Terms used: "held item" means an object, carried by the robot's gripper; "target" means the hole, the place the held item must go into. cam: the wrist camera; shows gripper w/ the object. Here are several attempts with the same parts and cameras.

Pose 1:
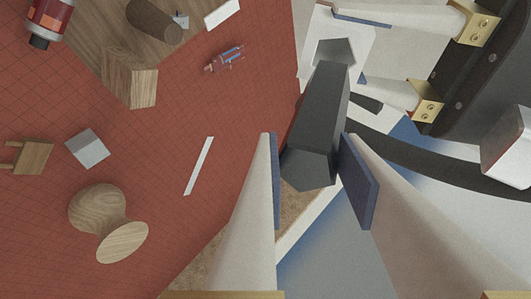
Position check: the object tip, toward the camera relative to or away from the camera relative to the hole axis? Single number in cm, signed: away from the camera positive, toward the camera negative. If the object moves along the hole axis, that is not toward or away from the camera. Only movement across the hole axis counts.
0.38
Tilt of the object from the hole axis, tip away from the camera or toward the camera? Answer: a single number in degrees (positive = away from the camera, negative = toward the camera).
1.5

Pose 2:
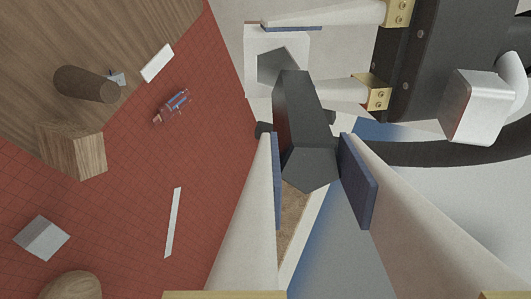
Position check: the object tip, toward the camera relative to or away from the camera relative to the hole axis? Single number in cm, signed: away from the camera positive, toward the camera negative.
0.93
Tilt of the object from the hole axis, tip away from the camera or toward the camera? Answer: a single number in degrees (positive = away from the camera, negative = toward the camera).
1.3
